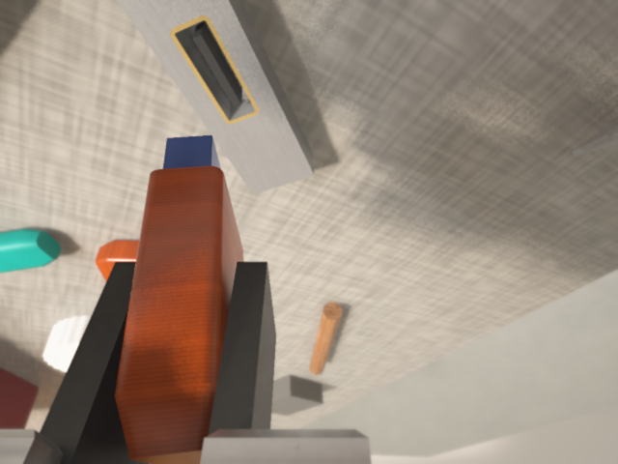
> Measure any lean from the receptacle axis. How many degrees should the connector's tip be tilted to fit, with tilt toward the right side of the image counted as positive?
4°

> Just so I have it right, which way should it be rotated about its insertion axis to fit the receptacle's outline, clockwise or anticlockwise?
Anticlockwise

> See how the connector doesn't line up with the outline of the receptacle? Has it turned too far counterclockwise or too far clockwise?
clockwise

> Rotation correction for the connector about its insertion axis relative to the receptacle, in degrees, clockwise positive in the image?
-20

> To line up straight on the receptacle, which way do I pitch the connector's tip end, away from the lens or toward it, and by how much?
Away from the lens, 4°

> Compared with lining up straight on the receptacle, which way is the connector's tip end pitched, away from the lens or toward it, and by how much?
Toward the lens, 4°

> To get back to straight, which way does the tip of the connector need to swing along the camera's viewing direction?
Away from the camera

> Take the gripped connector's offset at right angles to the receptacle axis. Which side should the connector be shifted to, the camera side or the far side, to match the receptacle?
The camera side, 1 mm.

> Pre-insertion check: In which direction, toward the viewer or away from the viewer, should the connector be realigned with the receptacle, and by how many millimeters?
Toward the viewer, 1 mm

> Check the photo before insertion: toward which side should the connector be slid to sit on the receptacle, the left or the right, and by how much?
The left, 1 mm

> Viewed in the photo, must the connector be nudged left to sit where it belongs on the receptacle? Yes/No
Yes
